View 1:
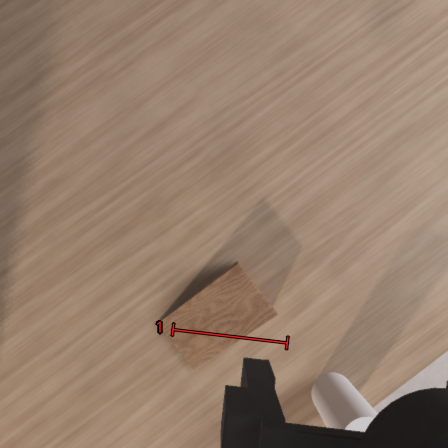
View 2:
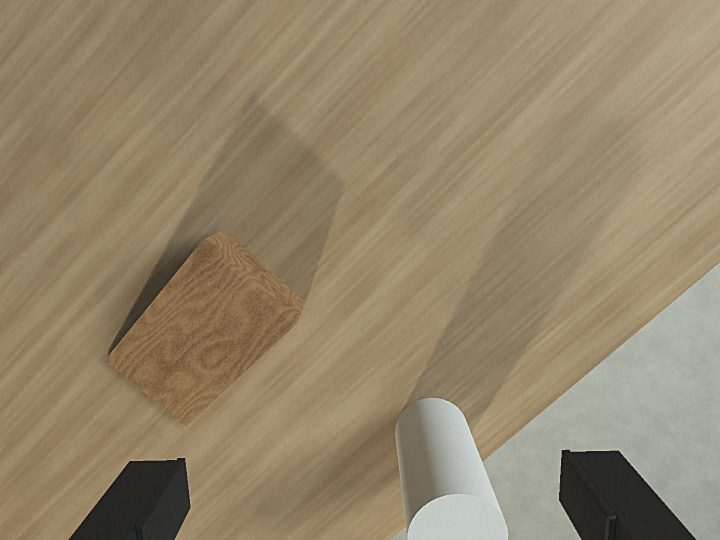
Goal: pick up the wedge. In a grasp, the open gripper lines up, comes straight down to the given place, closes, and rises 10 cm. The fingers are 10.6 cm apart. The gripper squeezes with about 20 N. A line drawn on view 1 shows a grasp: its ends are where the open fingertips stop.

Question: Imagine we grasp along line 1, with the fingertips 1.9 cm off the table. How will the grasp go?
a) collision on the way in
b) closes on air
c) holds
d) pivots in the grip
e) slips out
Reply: e
